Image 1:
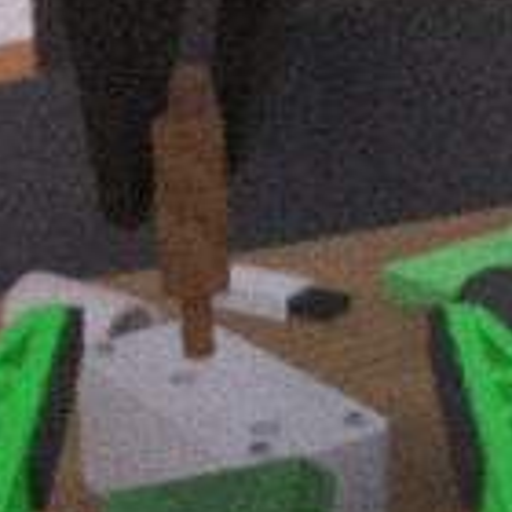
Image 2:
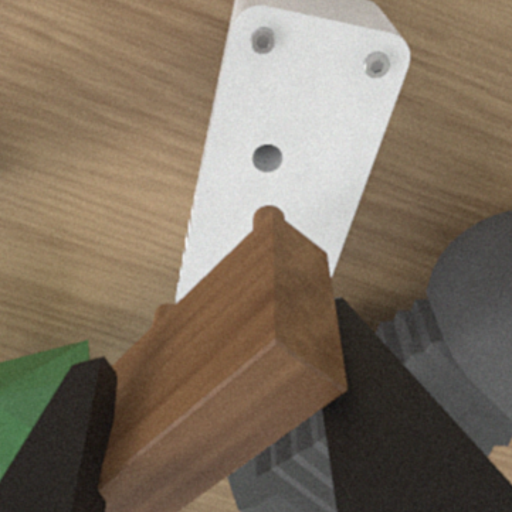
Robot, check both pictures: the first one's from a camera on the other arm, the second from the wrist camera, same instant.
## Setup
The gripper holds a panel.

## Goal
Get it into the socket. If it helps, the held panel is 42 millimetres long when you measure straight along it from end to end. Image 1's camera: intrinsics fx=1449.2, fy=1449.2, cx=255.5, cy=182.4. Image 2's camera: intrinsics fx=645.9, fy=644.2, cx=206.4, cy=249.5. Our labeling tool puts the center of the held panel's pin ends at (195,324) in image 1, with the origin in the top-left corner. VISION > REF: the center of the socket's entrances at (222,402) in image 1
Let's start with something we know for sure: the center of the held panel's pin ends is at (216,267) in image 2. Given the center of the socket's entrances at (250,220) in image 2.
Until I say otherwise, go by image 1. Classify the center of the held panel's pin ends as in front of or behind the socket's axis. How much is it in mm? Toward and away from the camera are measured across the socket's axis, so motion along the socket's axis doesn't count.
In front, 4 mm
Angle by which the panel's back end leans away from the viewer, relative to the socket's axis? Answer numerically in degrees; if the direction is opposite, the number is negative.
-1
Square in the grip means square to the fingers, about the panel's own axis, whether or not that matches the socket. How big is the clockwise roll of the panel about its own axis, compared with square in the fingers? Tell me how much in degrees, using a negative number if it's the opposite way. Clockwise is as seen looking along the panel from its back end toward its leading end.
-30
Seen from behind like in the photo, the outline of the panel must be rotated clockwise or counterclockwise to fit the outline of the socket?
counterclockwise
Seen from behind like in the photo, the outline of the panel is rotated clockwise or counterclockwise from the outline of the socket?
clockwise
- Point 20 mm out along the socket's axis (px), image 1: (218,298)
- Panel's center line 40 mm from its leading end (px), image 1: (182,103)
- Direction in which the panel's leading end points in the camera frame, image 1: [0.04, 0.96, 0.28]
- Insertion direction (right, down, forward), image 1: [0.03, 0.96, 0.27]
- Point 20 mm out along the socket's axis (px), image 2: (250,277)
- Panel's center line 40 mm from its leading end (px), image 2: (195,444)
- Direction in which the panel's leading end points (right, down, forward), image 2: [0.08, -0.53, 0.84]
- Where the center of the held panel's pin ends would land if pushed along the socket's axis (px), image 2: (220,221)
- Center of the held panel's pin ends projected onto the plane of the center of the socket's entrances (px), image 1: (199,413)
